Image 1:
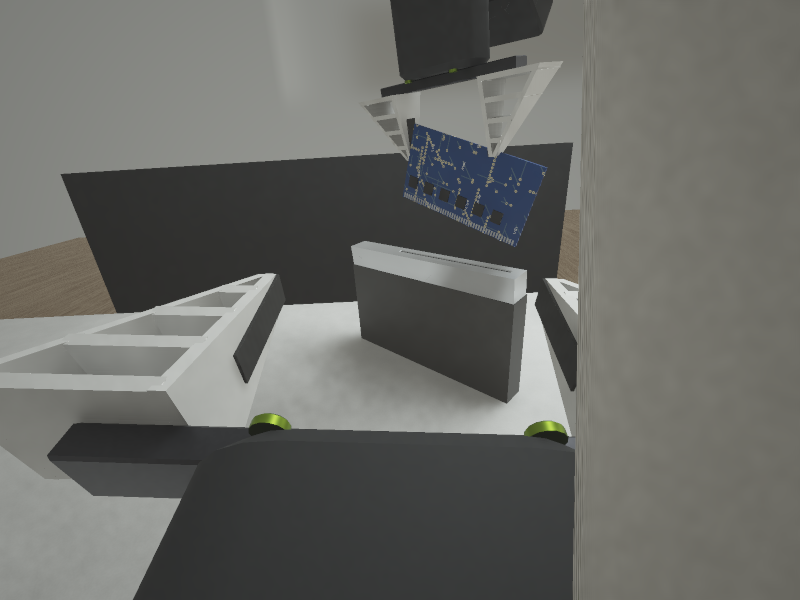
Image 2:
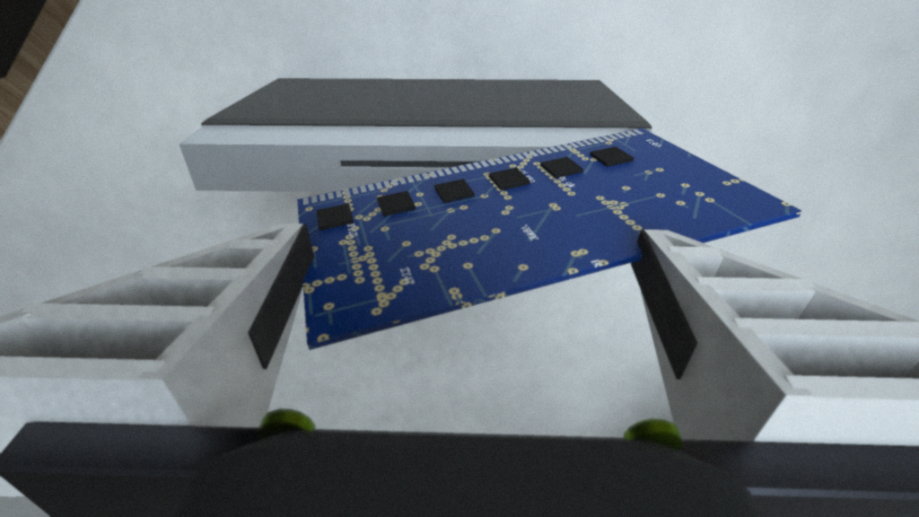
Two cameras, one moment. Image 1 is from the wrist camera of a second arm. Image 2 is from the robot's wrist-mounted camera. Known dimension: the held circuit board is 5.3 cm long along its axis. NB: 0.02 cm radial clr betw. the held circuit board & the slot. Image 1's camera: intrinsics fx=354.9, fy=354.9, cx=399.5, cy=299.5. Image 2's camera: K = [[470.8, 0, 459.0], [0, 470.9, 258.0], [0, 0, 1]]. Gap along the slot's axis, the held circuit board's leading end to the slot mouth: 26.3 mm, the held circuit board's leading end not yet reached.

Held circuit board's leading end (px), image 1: [454, 219]
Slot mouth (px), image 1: [449, 259]
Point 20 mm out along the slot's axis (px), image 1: [447, 233]
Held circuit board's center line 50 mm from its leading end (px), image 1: [474, 147]
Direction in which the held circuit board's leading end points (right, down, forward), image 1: [-0.15, 0.78, 0.60]
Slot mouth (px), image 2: [487, 165]
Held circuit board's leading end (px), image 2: [483, 163]
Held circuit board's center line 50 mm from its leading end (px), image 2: [576, 265]
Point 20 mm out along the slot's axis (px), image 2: [489, 194]
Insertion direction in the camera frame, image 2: [0.02, -0.59, 0.81]
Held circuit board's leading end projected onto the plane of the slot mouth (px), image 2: [481, 127]
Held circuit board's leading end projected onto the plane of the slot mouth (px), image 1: [456, 254]

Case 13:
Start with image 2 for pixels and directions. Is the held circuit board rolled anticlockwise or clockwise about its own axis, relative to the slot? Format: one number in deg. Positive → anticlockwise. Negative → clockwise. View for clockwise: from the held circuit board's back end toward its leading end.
4

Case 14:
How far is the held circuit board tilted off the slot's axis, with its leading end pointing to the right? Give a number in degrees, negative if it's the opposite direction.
-19

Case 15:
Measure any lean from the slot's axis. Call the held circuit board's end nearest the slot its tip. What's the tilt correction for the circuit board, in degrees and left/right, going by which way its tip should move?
19° right

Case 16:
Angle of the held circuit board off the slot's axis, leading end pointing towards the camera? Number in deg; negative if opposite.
0

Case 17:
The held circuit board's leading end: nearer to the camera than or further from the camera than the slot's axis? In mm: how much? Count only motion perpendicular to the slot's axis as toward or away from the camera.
Nearer, 12.9 mm

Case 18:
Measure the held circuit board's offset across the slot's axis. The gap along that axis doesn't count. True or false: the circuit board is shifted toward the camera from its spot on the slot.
True

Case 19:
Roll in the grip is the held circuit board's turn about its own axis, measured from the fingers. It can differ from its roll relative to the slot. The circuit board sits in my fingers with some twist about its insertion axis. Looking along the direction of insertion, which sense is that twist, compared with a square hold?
Counterclockwise

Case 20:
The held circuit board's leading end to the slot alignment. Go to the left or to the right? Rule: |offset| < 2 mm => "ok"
ok

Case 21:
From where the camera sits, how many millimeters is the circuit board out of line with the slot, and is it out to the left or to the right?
1.4 mm, to the left
